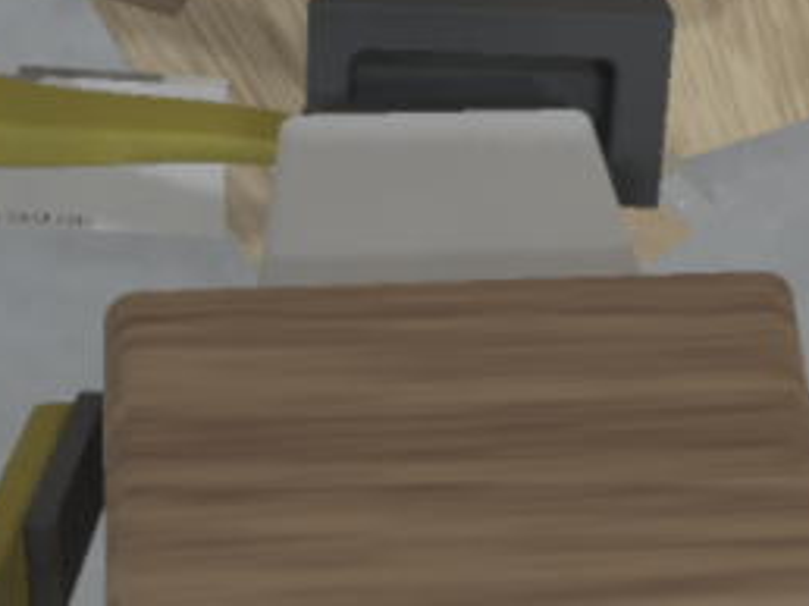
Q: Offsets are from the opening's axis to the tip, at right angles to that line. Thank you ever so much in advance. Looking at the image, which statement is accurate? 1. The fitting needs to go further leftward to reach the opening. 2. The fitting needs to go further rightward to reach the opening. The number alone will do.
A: 2

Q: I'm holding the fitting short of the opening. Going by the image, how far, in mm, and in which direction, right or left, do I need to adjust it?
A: 6.1 mm, right

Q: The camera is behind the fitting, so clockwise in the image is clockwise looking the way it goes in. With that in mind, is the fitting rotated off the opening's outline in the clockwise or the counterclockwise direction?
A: It's rotated off in the counterclockwise direction.

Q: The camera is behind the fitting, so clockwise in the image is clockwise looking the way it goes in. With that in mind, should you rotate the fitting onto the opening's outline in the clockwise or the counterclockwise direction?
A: Rotate it in the clockwise direction.

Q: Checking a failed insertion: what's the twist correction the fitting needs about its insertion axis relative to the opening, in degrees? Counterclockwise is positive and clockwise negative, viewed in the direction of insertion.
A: -2.2°

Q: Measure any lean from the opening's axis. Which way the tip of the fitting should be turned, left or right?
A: It should be turned to the right.

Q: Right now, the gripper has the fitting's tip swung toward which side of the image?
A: Left
